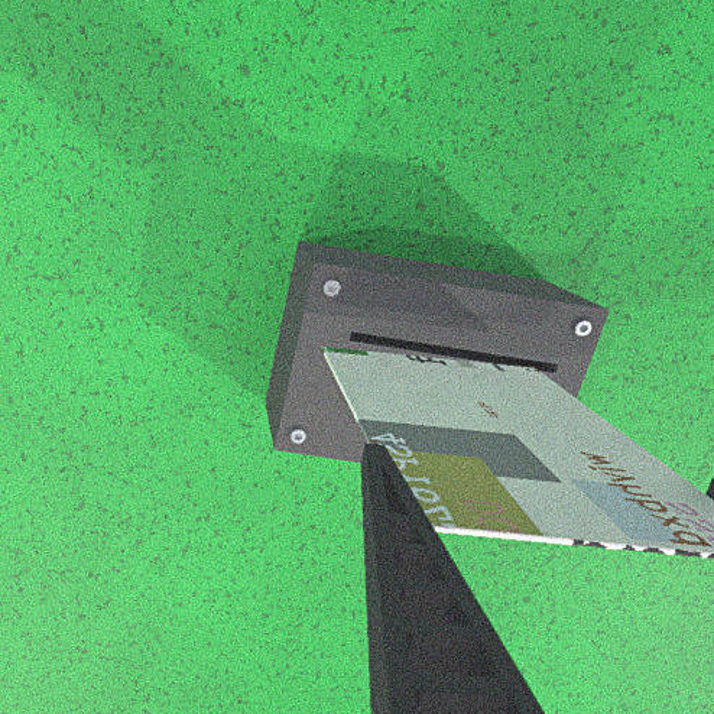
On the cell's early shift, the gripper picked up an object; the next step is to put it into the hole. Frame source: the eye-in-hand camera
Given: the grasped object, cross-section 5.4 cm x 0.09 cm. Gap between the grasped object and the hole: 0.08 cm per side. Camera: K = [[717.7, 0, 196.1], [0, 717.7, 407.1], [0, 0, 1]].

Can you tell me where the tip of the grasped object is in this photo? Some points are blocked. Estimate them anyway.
(428, 358)

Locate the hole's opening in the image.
(454, 352)

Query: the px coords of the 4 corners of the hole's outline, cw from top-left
(351, 331), (558, 364), (555, 373), (349, 340)

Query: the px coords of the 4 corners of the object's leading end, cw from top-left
(327, 346), (529, 367), (528, 370), (326, 350)

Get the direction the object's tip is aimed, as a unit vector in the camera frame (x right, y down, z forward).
[0.02, -0.36, 0.93]

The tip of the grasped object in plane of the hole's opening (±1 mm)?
no

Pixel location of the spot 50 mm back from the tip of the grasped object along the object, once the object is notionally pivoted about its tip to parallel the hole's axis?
(504, 440)

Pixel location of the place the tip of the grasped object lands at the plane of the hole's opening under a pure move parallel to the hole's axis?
(419, 348)

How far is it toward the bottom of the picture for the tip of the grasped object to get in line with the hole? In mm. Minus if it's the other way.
1.0

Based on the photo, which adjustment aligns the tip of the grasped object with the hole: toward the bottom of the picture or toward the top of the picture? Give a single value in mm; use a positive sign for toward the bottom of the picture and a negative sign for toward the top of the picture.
1.0

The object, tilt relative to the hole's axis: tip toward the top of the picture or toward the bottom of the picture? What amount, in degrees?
0°

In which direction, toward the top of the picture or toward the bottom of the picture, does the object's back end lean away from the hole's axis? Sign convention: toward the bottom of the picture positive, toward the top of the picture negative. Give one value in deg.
0

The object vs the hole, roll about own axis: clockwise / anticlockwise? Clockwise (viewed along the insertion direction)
anticlockwise

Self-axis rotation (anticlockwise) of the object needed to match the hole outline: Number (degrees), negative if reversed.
-3

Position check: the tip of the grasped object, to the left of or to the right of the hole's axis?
left

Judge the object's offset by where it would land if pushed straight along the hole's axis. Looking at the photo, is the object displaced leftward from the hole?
Yes
